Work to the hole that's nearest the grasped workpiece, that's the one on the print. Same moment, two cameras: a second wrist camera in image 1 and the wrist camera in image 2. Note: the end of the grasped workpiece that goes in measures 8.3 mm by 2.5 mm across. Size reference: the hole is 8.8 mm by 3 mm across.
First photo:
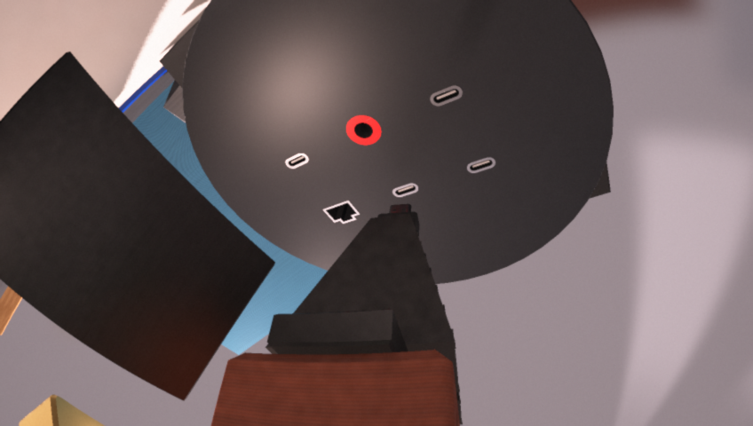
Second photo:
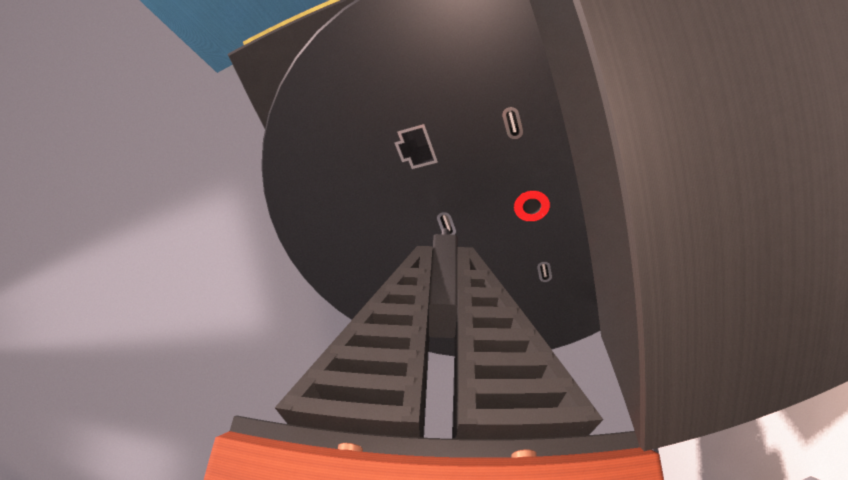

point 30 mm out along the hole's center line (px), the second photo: [441, 283]
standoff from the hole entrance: 8.9 mm
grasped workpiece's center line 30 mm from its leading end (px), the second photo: [443, 303]
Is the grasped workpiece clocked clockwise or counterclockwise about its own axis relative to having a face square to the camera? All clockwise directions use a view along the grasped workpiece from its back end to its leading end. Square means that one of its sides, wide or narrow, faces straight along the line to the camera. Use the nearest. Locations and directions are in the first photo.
counterclockwise
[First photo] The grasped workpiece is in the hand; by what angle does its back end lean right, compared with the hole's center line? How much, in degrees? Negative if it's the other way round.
0
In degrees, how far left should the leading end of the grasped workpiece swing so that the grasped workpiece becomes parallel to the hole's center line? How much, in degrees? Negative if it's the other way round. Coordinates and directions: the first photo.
0
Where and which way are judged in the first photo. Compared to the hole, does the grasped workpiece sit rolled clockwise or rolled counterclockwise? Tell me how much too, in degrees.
clockwise, 18°
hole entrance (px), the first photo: [405, 190]
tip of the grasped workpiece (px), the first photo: [400, 206]
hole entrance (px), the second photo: [446, 224]
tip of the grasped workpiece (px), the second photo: [445, 237]
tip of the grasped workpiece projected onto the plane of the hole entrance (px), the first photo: [402, 190]
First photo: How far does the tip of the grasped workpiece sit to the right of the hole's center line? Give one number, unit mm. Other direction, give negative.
-1.0
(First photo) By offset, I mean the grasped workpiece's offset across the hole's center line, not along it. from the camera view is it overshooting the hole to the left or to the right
to the left
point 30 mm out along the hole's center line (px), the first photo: [397, 250]
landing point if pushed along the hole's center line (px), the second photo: [446, 222]
